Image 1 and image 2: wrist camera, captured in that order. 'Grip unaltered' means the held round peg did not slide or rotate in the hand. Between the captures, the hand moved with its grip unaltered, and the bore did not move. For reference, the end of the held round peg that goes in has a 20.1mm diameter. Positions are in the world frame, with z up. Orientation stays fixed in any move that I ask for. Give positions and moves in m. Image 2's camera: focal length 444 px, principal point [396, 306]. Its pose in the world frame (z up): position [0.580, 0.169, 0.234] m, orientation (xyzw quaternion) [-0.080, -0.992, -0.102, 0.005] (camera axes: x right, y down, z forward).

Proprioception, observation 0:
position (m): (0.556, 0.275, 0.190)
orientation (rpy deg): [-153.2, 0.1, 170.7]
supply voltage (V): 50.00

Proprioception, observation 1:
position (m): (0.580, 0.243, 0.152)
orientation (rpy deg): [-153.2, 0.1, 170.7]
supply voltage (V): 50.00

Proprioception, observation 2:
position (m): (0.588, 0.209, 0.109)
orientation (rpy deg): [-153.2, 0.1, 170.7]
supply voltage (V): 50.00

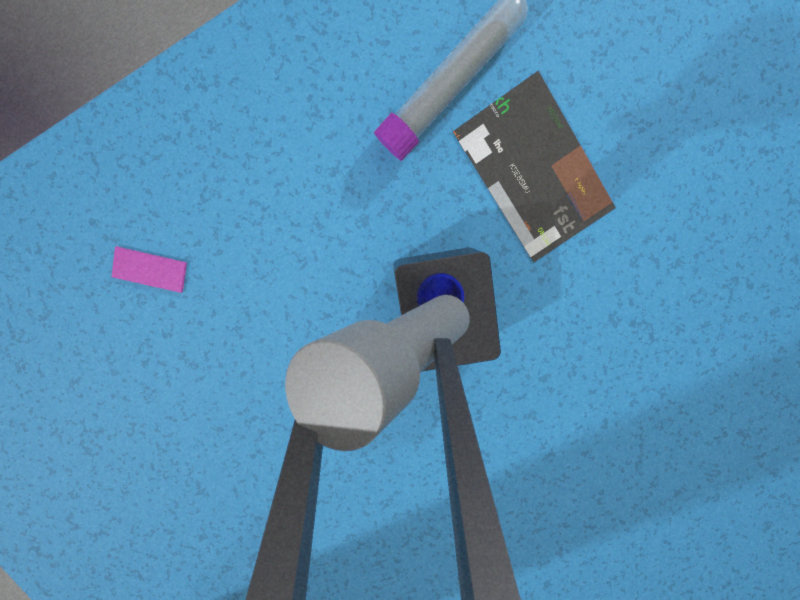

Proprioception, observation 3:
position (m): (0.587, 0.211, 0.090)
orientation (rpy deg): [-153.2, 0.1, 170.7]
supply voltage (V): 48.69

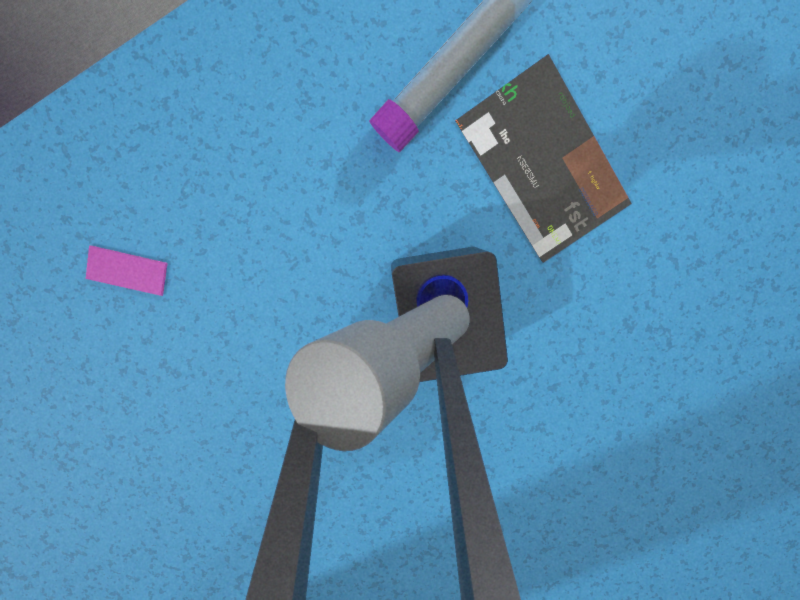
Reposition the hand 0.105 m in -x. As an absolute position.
(0.482, 0.211, 0.090)

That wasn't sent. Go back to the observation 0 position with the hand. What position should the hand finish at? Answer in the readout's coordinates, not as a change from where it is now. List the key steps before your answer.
Now at (0.587, 0.211, 0.090)
Move by (-0.031, 0.064, 0.100)
x: 0.587 - 0.031 = 0.556
y: 0.211 + 0.064 = 0.275
z: 0.090 + 0.100 = 0.190
Answer: (0.556, 0.275, 0.190)
